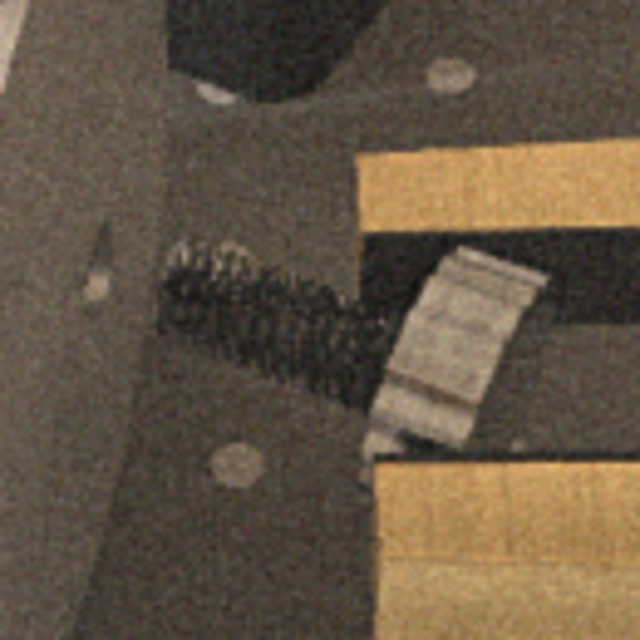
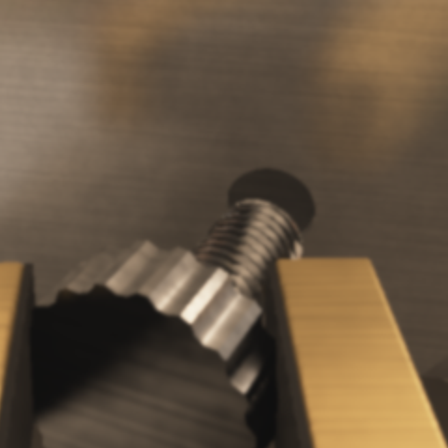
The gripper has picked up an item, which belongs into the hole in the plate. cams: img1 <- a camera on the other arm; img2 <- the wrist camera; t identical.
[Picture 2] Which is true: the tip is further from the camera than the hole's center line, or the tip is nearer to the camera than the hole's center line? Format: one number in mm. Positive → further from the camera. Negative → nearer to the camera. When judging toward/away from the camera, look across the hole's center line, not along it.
0

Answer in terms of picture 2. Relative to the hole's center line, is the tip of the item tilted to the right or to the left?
Right

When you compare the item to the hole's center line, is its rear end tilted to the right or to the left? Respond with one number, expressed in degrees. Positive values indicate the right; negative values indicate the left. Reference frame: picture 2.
-15
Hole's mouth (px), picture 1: [99, 274]
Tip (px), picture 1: [172, 284]
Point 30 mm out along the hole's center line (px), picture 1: [427, 322]
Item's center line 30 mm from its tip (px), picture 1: [482, 401]
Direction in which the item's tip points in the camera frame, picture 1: [-0.86, -0.33, 0.38]
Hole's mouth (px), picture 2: [269, 208]
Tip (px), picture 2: [262, 237]
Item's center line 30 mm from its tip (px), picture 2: [139, 393]
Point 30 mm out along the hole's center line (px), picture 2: [235, 368]
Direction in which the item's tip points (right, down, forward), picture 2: [0.46, -0.30, 0.84]
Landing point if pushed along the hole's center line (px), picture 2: [269, 207]
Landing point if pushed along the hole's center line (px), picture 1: [98, 274]
